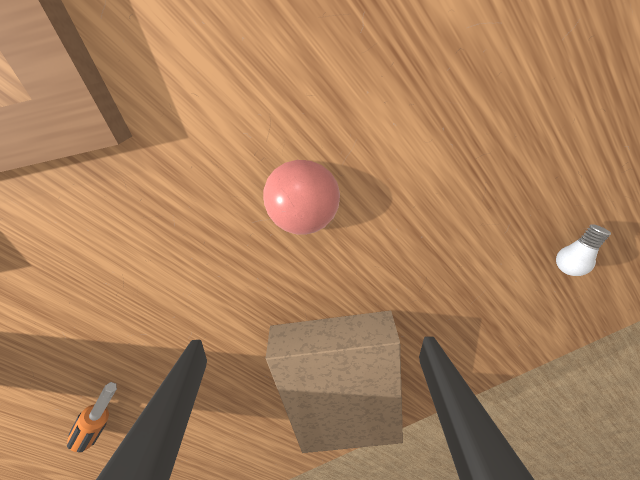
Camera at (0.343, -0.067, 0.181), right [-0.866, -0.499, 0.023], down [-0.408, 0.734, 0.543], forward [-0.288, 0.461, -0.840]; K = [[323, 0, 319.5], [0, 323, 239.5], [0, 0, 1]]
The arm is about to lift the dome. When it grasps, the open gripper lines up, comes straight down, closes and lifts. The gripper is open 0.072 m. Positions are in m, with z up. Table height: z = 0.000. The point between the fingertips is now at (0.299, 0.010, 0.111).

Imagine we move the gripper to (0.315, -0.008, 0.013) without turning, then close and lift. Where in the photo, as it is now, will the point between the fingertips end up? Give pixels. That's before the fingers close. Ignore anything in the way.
(302, 173)

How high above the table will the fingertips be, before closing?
0.013 m

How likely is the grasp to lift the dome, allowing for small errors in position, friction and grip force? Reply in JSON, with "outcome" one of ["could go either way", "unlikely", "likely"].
{"outcome": "unlikely"}

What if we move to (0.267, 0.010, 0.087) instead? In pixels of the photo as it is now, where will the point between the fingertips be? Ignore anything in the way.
(379, 325)

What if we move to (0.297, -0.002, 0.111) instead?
(337, 327)

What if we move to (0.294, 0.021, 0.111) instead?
(311, 370)
